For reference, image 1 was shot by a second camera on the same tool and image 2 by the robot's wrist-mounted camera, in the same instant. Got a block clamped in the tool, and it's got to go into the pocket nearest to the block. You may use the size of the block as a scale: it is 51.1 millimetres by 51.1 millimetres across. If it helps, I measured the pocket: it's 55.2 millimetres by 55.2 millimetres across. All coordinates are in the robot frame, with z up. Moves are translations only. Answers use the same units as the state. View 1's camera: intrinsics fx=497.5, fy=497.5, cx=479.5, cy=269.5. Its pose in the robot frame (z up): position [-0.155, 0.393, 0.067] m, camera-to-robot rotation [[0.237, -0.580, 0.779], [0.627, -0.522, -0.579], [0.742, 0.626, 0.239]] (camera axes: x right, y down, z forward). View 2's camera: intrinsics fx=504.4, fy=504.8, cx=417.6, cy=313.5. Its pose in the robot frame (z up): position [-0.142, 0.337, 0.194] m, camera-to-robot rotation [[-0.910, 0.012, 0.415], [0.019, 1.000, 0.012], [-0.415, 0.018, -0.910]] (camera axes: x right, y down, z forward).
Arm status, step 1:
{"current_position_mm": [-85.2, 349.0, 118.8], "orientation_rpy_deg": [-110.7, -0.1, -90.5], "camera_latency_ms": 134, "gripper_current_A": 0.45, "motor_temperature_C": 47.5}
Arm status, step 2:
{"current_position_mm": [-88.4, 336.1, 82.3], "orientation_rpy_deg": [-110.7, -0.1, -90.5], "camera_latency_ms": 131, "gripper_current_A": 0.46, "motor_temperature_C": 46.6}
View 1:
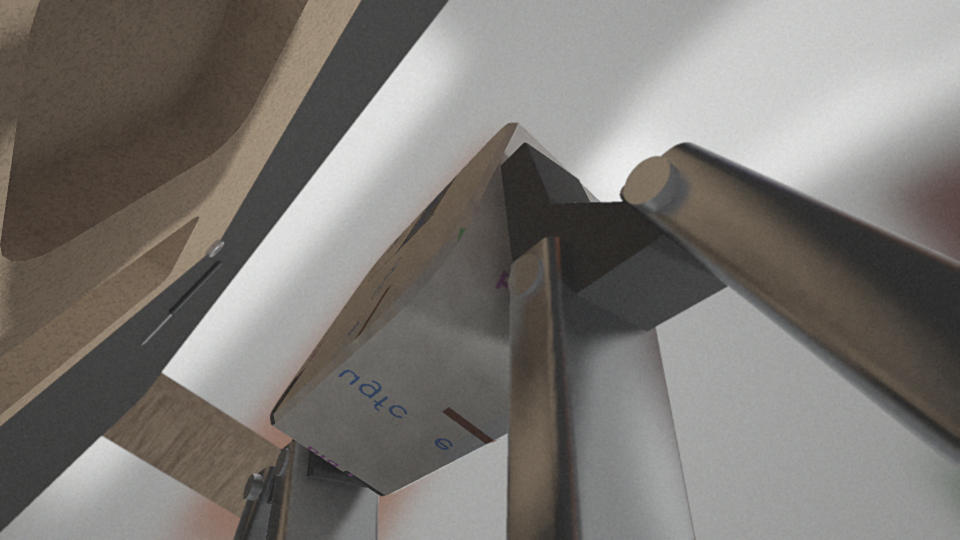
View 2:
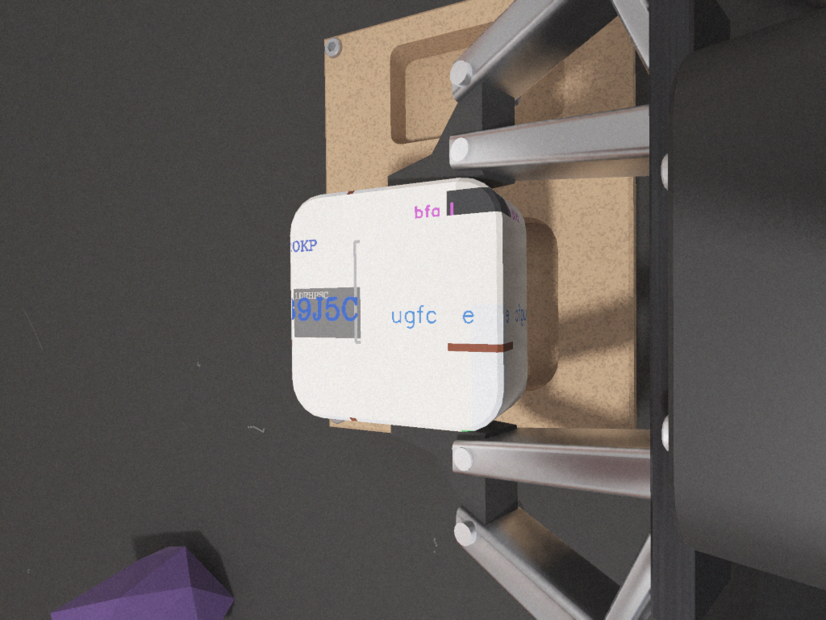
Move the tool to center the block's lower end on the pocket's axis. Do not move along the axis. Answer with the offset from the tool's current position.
[1.6, -0.1, 0.0]

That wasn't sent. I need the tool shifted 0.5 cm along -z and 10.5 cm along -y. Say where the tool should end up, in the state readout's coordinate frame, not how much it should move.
[-88.4, 231.1, 77.3]
